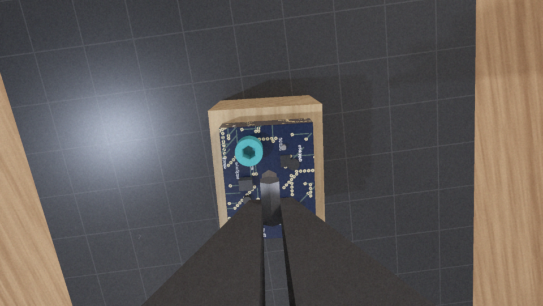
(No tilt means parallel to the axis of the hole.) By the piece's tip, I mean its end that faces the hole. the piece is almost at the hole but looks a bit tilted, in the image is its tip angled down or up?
its tip is angled up.
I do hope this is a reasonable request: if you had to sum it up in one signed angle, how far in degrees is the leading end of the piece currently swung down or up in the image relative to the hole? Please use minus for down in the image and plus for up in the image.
+3°
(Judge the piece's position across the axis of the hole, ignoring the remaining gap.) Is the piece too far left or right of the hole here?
right
